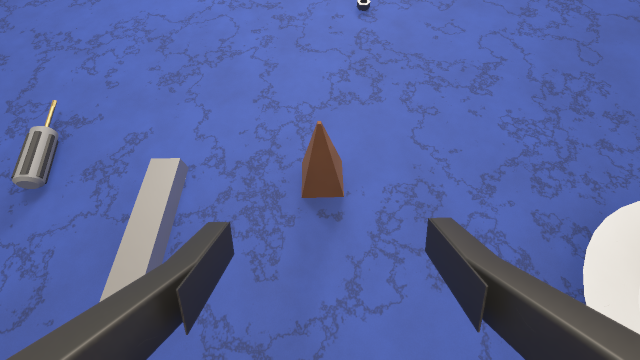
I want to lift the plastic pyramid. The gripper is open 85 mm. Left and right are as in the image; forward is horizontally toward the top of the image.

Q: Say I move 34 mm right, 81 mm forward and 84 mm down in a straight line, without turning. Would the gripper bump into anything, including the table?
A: Yes
